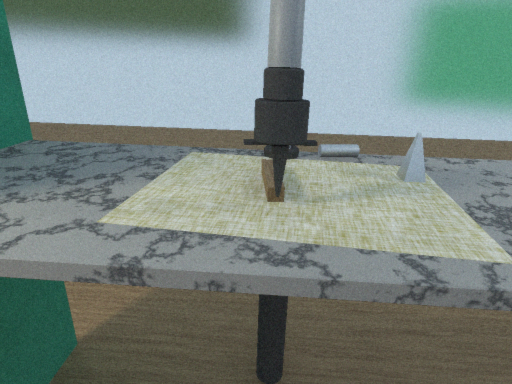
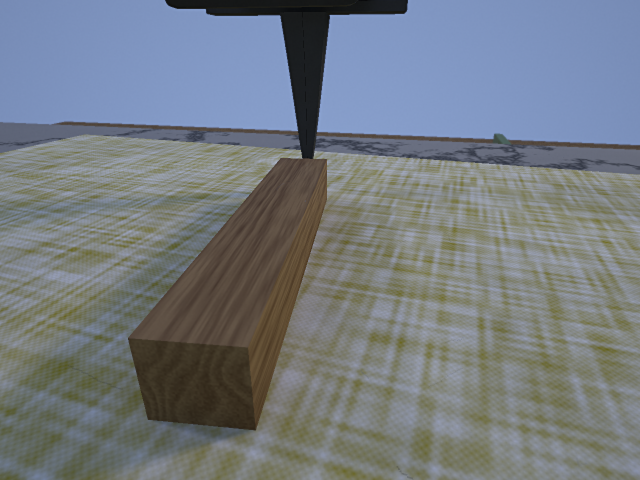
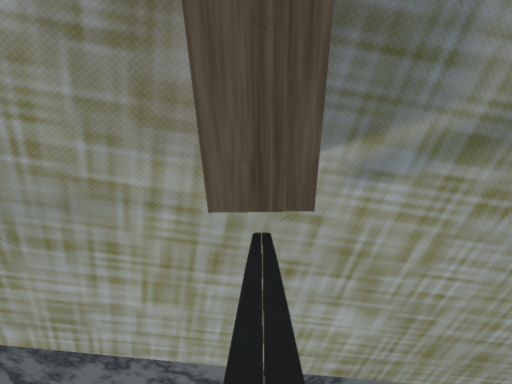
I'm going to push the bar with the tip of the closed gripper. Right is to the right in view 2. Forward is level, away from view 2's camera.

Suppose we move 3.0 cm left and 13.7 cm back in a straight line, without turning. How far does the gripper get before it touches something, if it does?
About 1.5 cm
